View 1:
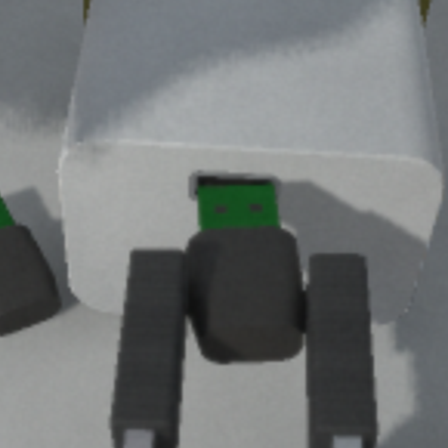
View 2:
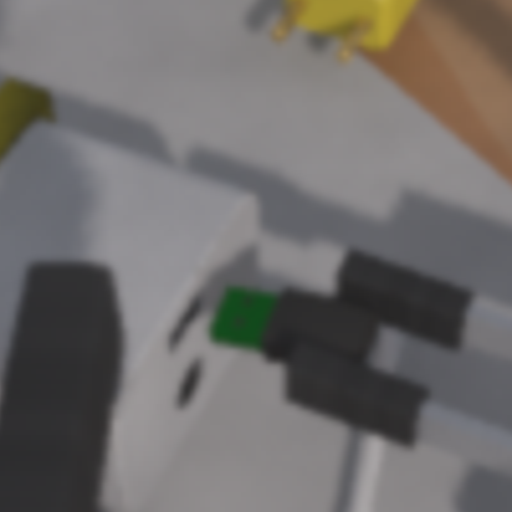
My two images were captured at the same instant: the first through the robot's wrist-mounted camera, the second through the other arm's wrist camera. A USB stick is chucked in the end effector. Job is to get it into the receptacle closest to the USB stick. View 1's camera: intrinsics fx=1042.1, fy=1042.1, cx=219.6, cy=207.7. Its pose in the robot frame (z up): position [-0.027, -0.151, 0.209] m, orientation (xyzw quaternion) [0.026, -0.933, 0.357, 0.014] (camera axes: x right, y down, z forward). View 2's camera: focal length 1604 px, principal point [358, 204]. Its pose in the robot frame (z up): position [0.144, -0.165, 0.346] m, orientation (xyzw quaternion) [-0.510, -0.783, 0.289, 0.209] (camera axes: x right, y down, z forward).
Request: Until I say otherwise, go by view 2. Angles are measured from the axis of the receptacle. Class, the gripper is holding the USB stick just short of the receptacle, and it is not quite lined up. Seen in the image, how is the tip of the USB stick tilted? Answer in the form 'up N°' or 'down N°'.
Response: down 9°

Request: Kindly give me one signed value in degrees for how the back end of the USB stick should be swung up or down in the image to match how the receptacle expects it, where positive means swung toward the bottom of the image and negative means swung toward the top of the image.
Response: +9°

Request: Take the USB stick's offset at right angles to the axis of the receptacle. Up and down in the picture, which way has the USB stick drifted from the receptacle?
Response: Up

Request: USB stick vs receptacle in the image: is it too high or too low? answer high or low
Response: high

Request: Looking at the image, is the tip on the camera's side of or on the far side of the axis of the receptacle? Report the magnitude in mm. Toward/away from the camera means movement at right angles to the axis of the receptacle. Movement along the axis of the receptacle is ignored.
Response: 5.6 mm to the camera's side

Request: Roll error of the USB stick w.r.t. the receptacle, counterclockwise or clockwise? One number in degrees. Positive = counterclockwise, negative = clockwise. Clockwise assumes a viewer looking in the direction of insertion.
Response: 3

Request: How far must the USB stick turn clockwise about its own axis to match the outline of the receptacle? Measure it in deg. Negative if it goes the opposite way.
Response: 3

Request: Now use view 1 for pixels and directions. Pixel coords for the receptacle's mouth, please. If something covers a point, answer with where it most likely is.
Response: [234, 188]

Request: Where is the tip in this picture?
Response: [235, 196]

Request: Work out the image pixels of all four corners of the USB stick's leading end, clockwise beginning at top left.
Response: [196, 186], [274, 183], [273, 205], [197, 208]

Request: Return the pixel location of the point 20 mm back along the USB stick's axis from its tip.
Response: [245, 284]

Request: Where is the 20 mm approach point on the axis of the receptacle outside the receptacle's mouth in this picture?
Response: [230, 284]

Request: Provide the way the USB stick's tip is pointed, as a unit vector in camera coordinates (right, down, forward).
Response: [-0.06, -0.63, 0.77]

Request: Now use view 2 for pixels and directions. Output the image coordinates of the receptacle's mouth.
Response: [185, 321]

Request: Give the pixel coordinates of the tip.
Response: [219, 313]

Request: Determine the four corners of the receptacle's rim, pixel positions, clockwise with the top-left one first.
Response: [198, 291], [199, 307], [171, 352], [170, 336]

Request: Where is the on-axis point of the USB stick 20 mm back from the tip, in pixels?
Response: [312, 330]

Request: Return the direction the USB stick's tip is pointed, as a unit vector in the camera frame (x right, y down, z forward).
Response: [-0.94, -0.15, 0.30]

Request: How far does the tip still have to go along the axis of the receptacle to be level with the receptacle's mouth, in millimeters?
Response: 7.9 mm

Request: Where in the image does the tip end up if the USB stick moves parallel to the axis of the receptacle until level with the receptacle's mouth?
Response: [183, 301]

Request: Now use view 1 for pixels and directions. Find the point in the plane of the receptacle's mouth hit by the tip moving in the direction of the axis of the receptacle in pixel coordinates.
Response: [236, 160]
